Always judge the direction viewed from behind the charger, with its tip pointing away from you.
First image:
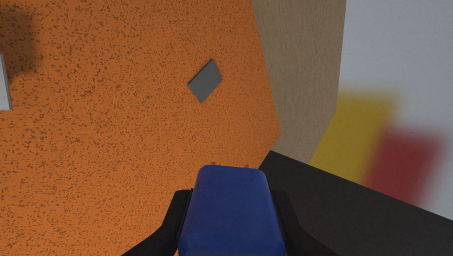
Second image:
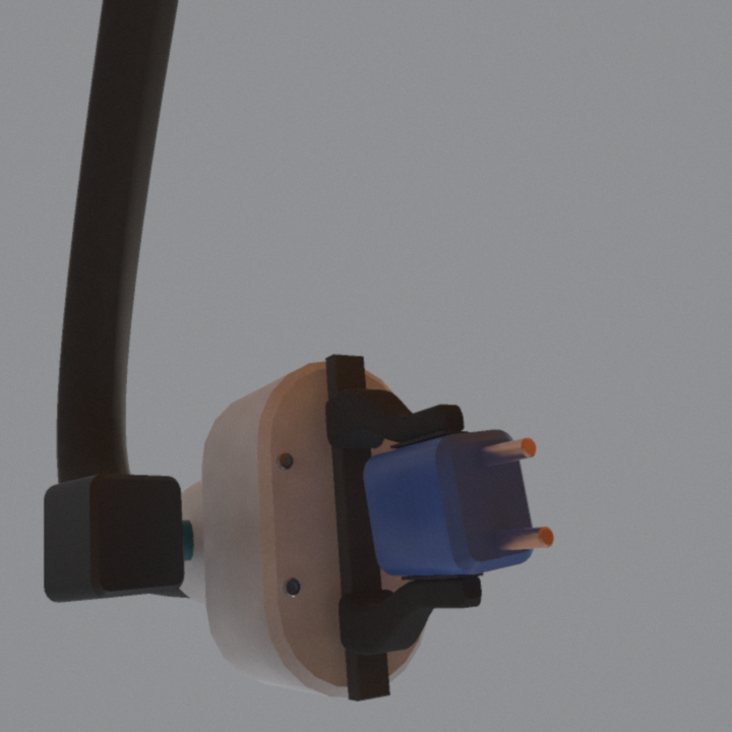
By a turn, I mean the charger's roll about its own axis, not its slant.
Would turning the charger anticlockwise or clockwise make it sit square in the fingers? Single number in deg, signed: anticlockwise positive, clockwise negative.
6
